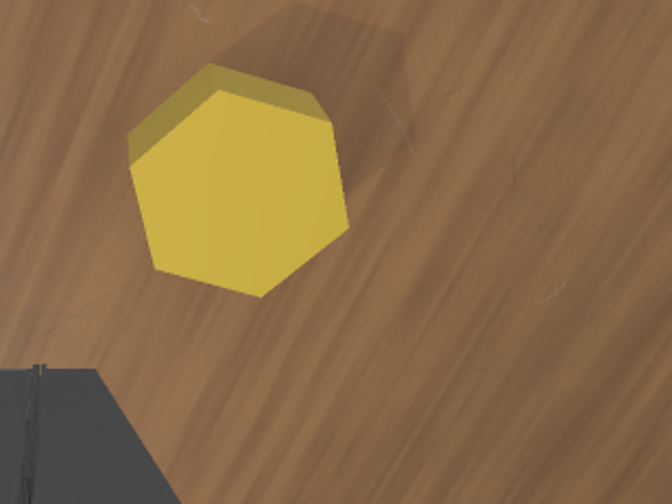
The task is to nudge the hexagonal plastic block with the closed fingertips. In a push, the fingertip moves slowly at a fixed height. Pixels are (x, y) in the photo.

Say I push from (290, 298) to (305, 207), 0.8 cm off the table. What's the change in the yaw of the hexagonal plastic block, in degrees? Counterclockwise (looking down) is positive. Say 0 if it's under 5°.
15
